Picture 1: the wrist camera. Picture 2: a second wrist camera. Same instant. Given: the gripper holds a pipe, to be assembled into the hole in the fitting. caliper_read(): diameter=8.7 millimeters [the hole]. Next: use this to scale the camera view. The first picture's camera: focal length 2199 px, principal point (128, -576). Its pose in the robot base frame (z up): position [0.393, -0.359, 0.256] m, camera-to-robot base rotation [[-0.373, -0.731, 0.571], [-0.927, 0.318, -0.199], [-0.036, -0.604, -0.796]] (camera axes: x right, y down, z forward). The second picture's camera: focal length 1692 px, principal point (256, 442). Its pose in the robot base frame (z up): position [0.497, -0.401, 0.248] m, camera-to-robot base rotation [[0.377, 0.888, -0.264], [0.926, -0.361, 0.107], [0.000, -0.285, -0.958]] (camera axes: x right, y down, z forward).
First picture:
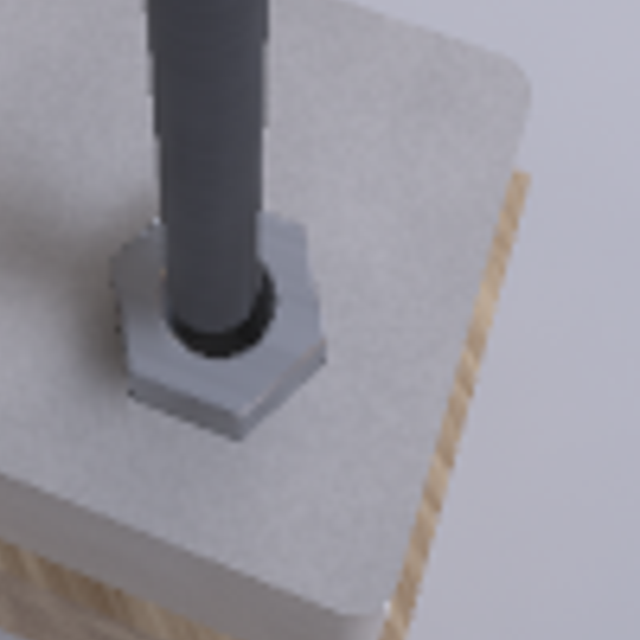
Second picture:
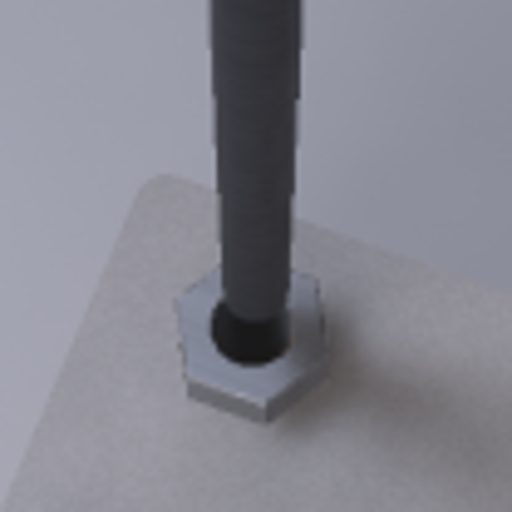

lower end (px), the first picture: (212, 284)
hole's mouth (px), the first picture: (217, 298)
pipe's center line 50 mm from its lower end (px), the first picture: (207, 25)
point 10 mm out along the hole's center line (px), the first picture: (216, 259)
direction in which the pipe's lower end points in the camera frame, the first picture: [0.04, 0.60, 0.80]
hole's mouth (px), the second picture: (252, 326)
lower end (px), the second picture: (255, 290)
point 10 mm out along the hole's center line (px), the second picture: (252, 291)
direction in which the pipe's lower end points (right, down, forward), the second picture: [0.00, 0.29, 0.96]
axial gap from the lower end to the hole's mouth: 7.5 mm
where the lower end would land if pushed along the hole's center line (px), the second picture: (255, 316)
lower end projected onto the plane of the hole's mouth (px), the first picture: (212, 313)
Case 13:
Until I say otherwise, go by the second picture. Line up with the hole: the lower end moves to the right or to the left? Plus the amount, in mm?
left, 0.4 mm
